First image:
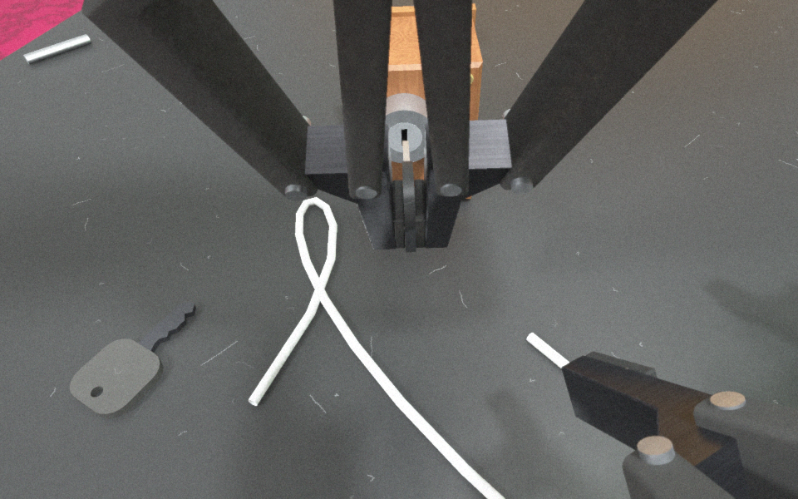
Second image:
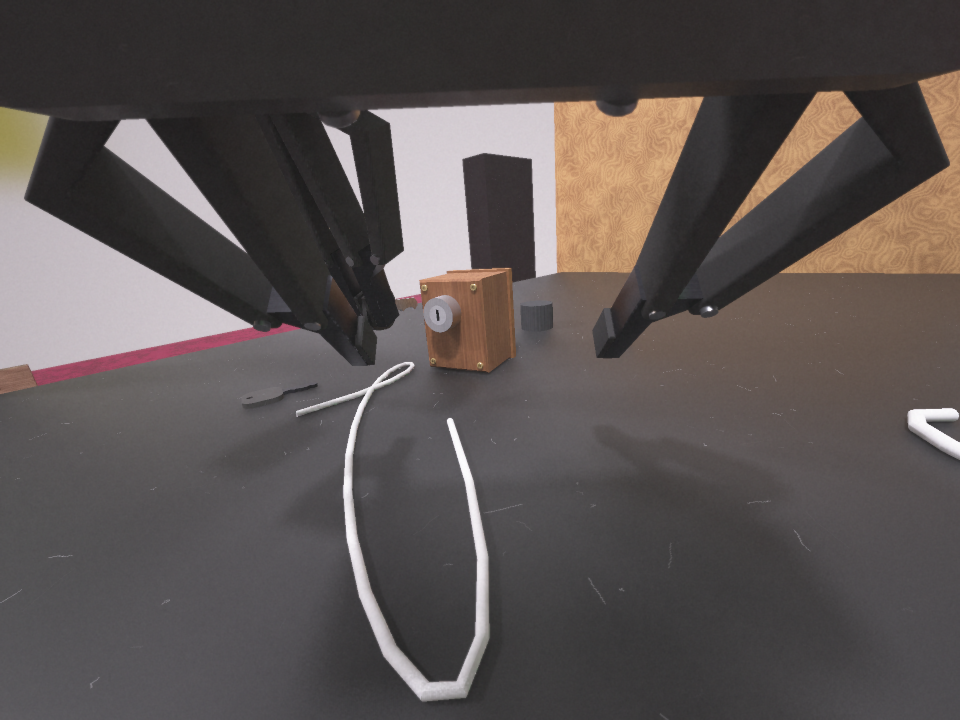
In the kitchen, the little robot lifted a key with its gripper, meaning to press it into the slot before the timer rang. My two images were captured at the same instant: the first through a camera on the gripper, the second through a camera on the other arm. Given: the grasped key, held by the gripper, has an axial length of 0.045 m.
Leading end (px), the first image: [405, 146]
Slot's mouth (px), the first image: [404, 137]
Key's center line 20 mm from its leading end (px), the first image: [407, 180]
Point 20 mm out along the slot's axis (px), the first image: [405, 171]
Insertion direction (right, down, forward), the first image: [-0.01, -0.73, 0.69]
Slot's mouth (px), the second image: [437, 315]
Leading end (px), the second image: [416, 303]
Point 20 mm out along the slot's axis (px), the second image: [420, 322]
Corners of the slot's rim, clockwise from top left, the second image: [435, 309], [438, 309], [439, 321], [437, 320]
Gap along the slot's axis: 22.3 mm
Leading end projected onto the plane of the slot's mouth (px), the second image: [436, 297]
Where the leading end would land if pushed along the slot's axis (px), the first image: [404, 109]

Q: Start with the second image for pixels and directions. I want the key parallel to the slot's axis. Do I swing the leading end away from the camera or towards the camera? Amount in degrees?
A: 2 deg towards

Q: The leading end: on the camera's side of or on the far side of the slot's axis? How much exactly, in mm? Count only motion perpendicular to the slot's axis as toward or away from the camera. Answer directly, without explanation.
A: 3.8 mm to the camera's side

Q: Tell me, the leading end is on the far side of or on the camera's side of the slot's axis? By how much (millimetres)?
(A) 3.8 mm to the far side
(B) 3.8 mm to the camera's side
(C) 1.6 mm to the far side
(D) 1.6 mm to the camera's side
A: B

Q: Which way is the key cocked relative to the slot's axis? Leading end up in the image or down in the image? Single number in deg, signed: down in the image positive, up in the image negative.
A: 6

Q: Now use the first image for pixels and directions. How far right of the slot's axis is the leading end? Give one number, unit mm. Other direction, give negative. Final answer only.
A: 0.4

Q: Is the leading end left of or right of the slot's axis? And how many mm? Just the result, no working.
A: 0.4 mm right

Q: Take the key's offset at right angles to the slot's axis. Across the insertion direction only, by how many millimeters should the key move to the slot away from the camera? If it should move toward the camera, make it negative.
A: +12.3 mm
